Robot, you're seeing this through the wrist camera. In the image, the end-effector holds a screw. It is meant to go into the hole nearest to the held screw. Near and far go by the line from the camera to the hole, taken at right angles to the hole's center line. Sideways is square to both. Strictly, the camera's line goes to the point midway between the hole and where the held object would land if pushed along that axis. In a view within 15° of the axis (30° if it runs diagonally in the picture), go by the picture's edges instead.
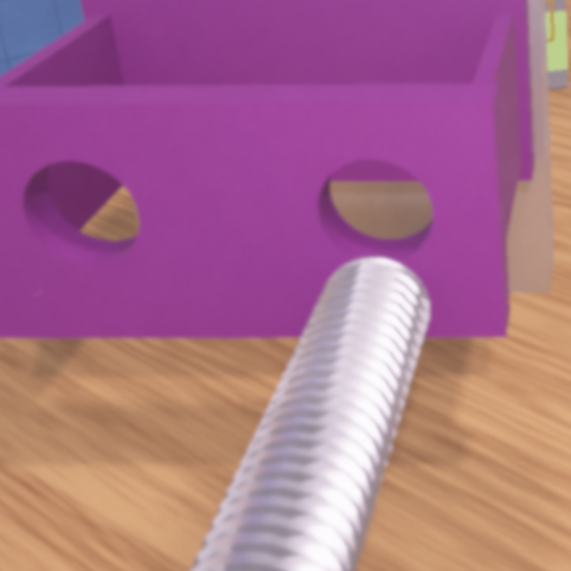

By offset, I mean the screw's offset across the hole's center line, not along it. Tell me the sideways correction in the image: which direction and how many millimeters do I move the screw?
Left, 5.2 mm
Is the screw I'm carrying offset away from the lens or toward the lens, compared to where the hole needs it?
It's offset away from the lens.
